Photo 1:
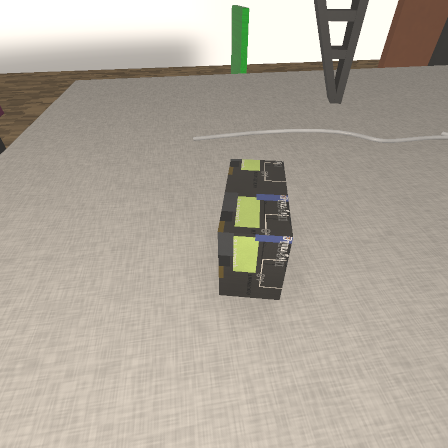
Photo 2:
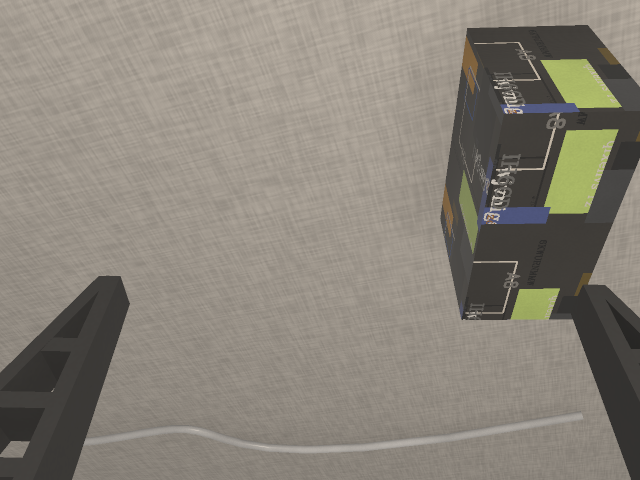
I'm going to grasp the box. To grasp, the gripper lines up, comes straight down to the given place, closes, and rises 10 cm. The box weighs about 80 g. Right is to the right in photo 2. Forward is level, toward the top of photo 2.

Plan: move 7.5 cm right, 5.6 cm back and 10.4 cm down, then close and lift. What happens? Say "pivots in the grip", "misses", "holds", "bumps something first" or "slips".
holds

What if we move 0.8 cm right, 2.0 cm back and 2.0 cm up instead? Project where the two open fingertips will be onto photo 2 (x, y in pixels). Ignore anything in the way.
(160, 438) and (617, 448)

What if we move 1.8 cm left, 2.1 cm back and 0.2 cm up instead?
(63, 361) and (465, 369)

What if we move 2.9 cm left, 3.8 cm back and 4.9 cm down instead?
(103, 255) and (391, 260)

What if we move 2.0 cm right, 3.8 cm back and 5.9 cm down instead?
(265, 235) and (545, 240)

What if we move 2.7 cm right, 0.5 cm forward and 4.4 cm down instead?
(277, 148) and (635, 153)

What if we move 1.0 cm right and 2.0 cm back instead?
(189, 353) and (592, 361)
